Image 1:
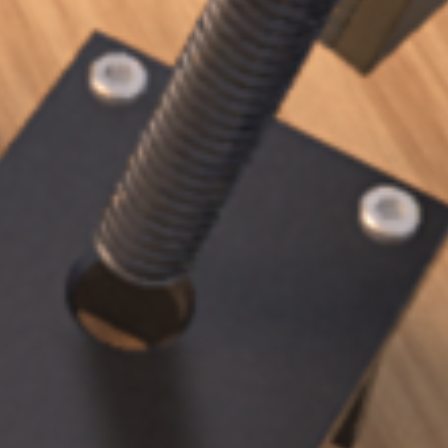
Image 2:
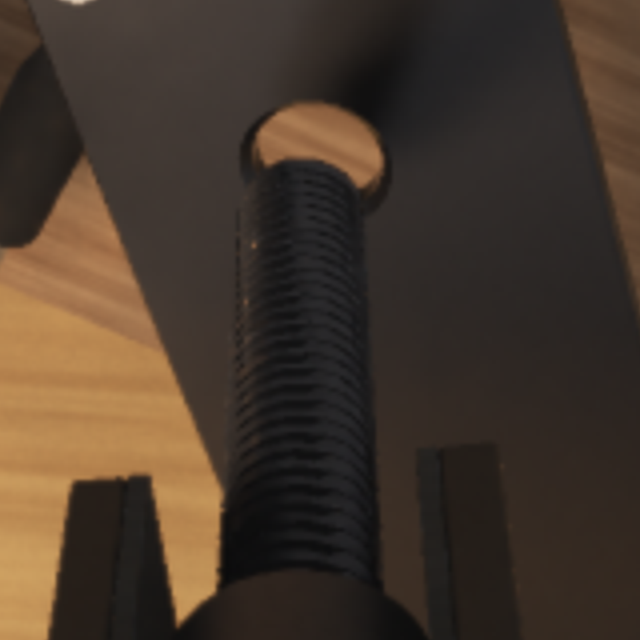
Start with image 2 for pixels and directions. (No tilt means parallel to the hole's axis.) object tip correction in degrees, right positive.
6

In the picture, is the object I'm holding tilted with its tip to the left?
Yes

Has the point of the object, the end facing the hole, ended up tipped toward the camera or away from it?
Away from it

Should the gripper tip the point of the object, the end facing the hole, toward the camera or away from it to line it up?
Toward the camera

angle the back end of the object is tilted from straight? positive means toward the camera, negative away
+10°

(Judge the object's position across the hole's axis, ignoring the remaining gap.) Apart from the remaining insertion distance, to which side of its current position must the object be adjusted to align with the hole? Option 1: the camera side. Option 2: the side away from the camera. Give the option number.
2

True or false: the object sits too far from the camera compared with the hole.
False

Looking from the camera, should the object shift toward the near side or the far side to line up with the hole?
Far side
